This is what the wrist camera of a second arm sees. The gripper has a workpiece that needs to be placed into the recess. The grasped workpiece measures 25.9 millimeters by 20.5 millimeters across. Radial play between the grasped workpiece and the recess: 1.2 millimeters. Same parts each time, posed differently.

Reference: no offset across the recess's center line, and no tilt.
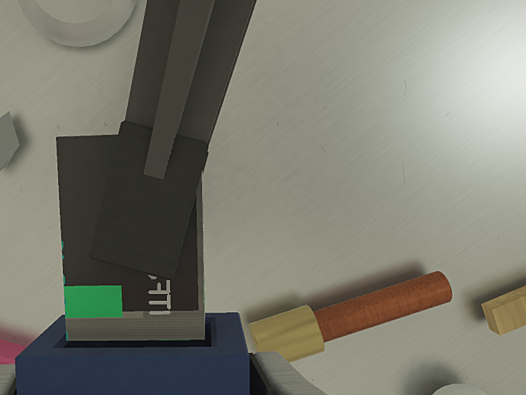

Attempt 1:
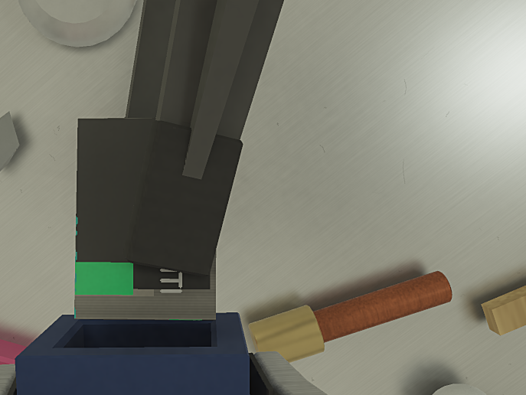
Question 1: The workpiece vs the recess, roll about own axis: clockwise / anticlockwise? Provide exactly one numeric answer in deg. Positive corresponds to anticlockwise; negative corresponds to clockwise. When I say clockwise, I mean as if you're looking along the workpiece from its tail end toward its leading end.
2
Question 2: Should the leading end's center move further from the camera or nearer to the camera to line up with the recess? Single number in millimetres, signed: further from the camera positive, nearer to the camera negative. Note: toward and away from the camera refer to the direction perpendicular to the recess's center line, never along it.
2.0
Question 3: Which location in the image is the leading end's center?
[148, 320]

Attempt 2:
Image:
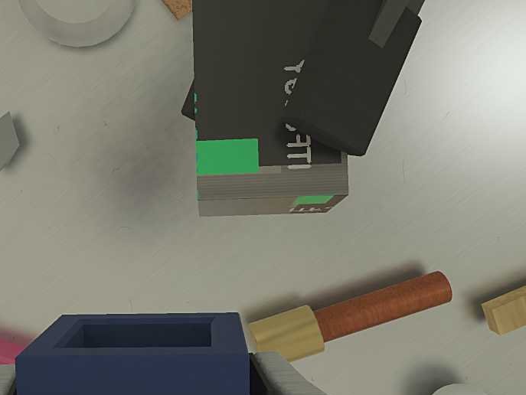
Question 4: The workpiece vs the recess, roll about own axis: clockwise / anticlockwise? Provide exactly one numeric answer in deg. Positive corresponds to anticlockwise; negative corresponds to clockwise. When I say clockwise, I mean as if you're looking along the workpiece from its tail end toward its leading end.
0
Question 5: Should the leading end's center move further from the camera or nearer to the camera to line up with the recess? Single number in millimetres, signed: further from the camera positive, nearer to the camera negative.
3.2
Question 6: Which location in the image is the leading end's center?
[266, 207]

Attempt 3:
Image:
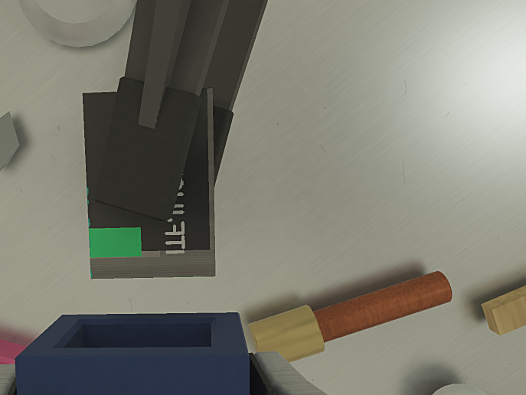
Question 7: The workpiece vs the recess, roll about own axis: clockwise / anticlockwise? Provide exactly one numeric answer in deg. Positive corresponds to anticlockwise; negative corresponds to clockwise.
1
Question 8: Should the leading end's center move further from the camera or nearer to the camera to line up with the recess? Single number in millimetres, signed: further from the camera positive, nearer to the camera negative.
-14.8
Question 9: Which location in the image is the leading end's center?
[156, 270]

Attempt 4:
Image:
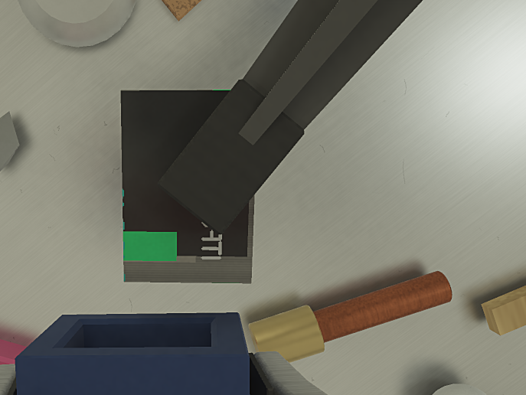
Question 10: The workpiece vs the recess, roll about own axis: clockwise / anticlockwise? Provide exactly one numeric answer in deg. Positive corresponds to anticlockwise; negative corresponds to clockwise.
1
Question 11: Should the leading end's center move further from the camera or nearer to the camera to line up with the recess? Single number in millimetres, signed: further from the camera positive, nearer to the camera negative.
-12.3
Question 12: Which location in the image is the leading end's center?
[187, 270]

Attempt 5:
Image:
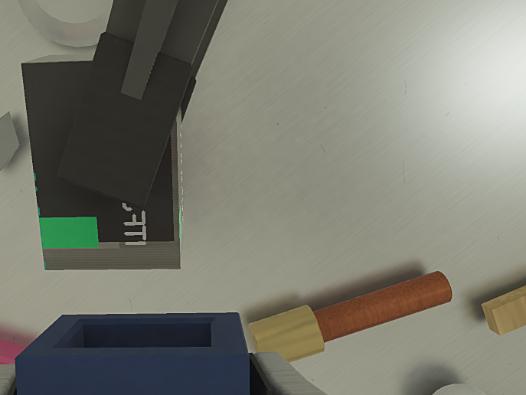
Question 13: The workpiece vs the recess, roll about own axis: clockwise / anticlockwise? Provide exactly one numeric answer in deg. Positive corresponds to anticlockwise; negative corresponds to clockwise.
0
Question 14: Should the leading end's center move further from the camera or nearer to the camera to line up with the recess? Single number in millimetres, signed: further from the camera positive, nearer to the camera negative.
-3.8
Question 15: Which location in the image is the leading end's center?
[118, 250]

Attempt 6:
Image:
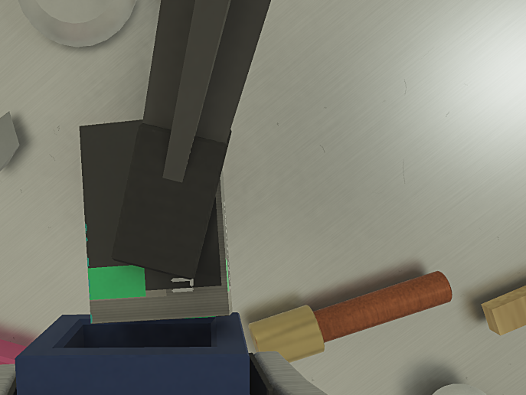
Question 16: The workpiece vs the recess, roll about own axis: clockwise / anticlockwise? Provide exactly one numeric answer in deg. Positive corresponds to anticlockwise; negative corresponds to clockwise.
-3
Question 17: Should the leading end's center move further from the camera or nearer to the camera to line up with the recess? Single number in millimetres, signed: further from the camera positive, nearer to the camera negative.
0.5
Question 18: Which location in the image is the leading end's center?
[166, 317]

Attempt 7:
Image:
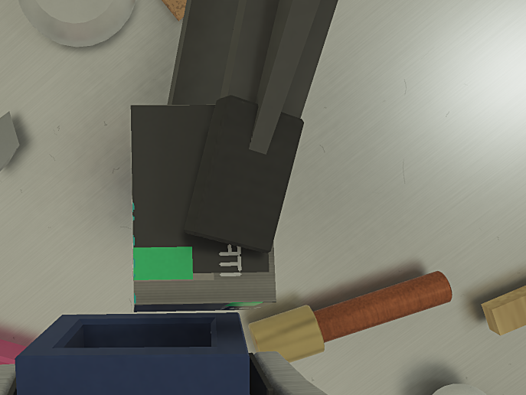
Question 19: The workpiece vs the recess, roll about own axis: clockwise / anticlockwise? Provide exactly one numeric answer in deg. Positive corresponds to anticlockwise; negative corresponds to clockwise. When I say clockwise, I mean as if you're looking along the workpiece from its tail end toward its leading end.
7
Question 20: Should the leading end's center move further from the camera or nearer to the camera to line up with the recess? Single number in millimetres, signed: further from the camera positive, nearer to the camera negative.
2.0
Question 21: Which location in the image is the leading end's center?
[199, 307]
